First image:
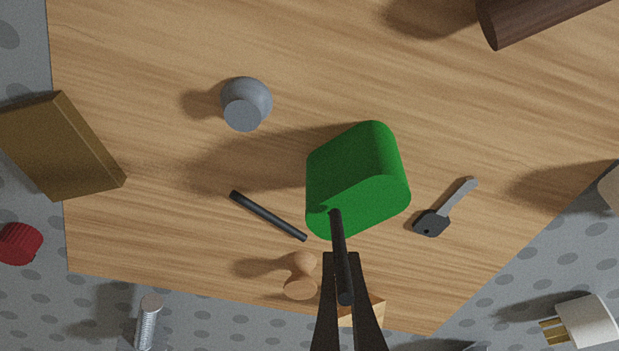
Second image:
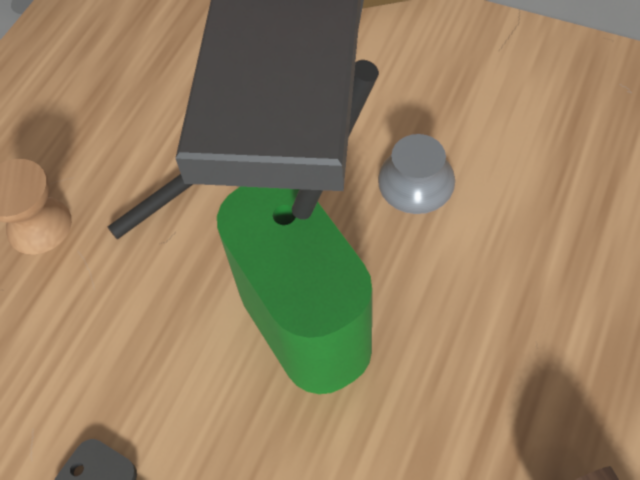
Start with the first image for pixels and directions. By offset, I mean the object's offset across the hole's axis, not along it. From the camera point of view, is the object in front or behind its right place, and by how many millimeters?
In front, 5 mm
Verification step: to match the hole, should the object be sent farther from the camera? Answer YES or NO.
YES
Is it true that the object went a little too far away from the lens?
No
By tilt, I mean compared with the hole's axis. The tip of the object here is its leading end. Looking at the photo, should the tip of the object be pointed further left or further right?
It should be pointed further right.
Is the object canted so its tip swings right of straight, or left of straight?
Left
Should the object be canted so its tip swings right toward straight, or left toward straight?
Right
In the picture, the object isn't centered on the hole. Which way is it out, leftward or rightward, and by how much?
Rightward, 1 mm
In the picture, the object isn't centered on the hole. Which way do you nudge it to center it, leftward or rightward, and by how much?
Leftward, 1 mm
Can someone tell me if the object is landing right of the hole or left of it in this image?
It's landing right of it.
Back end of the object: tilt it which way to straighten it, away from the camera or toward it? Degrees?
Away from the camera, 17°
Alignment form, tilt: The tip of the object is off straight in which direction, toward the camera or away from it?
The tip is off straight by 17° away from the camera.
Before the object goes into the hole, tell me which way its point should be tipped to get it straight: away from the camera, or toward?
Toward
